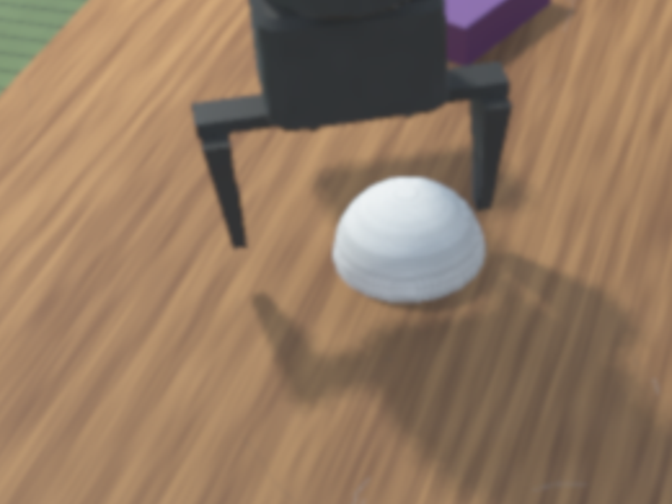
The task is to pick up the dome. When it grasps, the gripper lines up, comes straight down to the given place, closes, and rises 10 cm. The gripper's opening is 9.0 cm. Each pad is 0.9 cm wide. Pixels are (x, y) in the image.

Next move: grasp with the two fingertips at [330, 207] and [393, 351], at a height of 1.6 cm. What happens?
A finger catches its edge, and pushes it aside.
